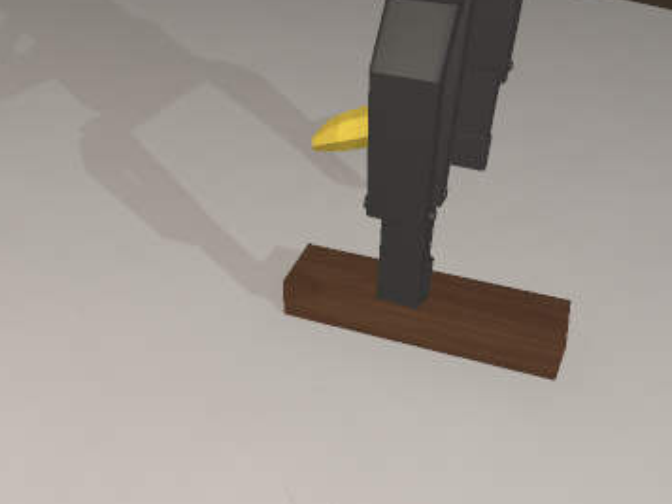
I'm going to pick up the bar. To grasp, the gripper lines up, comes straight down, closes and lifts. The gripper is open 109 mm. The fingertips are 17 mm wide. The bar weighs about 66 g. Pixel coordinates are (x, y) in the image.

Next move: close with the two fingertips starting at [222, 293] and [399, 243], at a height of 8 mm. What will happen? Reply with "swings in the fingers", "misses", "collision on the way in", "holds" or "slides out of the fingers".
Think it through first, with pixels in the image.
Way in: clear.
The fingers overlap it by 14 mm from their tips.
They meet a corner or a slope.
That's too steep for friction to hold.
Answer: slides out of the fingers
